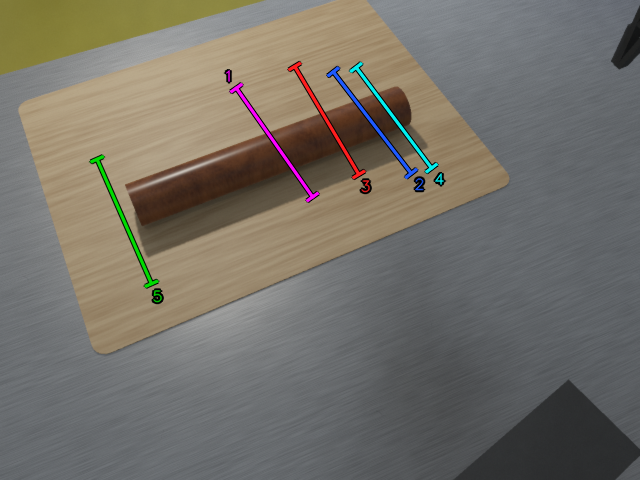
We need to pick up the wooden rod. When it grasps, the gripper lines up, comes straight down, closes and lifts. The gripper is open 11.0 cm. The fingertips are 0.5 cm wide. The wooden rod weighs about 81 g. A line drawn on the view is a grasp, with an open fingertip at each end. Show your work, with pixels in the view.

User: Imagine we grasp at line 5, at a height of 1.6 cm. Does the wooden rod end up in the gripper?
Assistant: Open fingertips: [97, 159] and [151, 283]
Way in: clear.
Between the pads: nothing. They close 0.6 cm to the side of it.
Answer: No.
